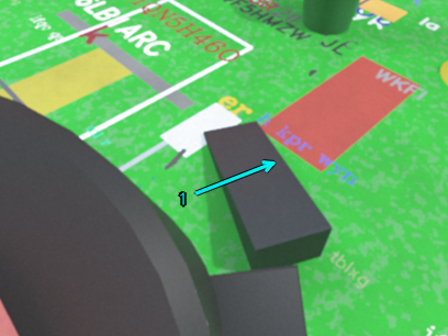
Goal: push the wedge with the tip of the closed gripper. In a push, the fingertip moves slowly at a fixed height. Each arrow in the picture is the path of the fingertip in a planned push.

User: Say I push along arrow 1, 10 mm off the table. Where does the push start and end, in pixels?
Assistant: From [196, 193] to [273, 163]

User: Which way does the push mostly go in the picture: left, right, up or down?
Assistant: right

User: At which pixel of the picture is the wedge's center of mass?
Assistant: [263, 197]

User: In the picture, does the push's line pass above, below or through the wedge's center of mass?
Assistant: Above it

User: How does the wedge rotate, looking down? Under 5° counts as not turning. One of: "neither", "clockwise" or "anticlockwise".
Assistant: clockwise
